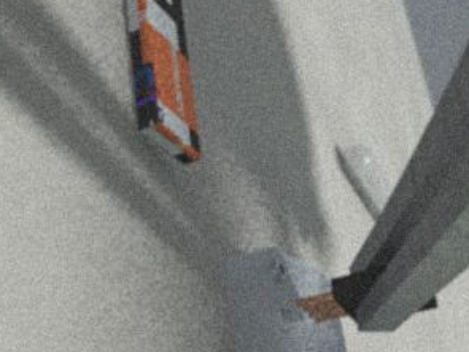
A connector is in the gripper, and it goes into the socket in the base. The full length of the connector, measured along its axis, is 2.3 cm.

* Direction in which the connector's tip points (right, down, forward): [-0.83, 0.24, 0.50]
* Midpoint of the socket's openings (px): (293, 315)
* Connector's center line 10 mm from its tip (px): (356, 300)
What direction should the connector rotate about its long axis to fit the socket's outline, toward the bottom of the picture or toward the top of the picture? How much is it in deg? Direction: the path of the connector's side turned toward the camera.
12° down
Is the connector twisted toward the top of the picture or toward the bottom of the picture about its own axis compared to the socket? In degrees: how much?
12° up
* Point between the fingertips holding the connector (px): (367, 303)
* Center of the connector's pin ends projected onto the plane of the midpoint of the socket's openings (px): (293, 315)
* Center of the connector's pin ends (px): (306, 311)
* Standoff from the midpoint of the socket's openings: 2.8 mm
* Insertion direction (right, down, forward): [-0.82, 0.23, 0.52]
